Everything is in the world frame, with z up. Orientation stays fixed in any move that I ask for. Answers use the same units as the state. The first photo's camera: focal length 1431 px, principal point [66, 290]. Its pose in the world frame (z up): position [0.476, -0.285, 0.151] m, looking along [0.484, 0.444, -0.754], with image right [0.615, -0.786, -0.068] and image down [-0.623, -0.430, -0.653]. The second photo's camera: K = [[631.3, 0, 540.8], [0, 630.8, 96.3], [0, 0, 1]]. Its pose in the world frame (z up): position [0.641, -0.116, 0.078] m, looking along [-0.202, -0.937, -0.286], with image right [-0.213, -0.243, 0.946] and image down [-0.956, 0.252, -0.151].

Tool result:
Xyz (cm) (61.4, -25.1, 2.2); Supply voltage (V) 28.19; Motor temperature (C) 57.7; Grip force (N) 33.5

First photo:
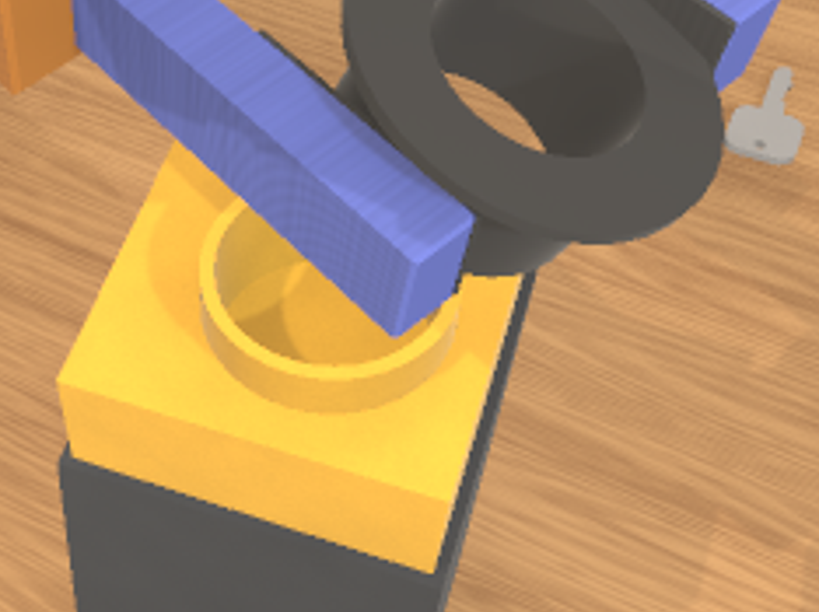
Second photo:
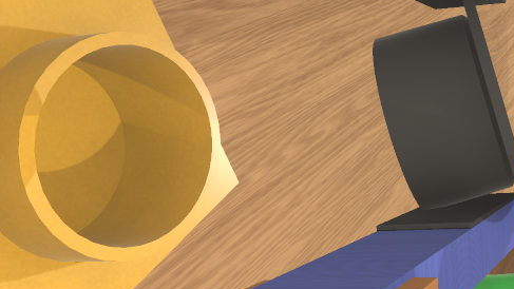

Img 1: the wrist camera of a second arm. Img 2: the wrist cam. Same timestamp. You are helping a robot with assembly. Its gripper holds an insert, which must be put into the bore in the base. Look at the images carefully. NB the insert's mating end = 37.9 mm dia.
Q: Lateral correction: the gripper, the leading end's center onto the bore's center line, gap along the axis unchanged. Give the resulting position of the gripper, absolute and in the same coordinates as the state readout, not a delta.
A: (61.9, -23.0, 2.3)
